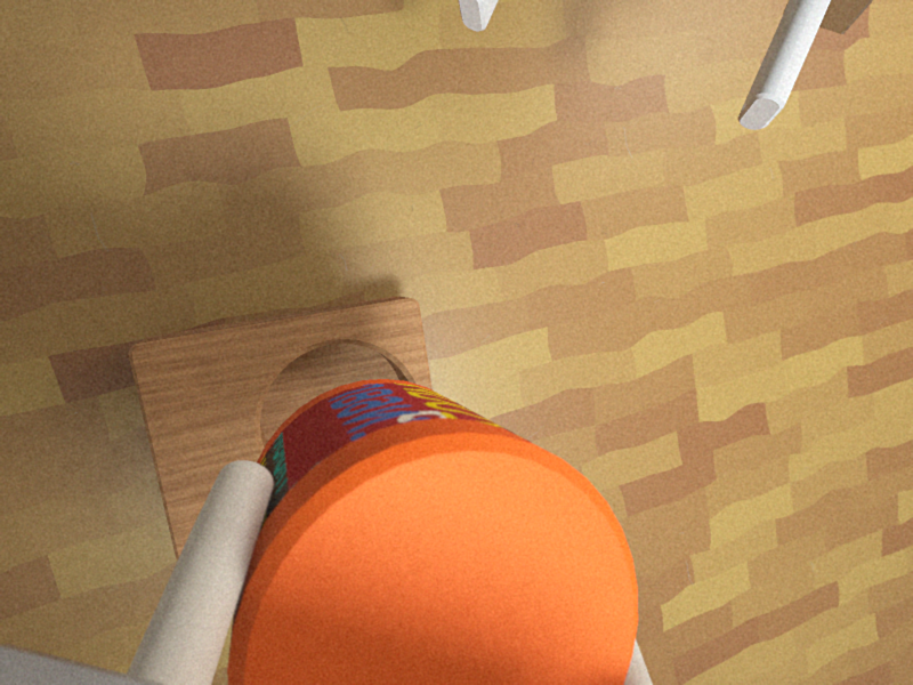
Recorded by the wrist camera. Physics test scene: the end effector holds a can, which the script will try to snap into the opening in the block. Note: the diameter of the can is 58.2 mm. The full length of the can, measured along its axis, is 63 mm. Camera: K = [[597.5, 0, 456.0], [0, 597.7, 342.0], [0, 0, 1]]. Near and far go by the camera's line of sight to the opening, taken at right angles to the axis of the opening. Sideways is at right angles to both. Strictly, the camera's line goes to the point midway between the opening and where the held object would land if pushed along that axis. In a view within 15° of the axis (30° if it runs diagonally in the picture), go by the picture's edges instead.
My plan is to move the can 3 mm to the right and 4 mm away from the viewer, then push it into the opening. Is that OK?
Not yet. Swing the can's back end 3° away from the viewer, pivoting on its leading end. Then make that move, and slide it straight in.
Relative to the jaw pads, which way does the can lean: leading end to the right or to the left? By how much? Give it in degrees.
Left, 1°
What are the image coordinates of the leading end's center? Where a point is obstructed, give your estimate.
(376, 501)
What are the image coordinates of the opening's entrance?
(342, 422)
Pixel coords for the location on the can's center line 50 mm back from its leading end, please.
(432, 603)
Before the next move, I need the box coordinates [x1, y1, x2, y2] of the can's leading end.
[255, 386, 485, 613]
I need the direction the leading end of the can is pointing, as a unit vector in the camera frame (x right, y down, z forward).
[-0.30, -0.06, 0.95]
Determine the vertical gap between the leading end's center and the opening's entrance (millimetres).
90 mm
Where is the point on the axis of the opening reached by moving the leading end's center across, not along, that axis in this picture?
(395, 508)
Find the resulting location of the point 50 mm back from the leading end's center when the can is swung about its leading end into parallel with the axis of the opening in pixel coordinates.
(439, 614)
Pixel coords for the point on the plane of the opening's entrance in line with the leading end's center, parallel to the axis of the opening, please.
(330, 416)
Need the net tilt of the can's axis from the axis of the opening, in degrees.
3°
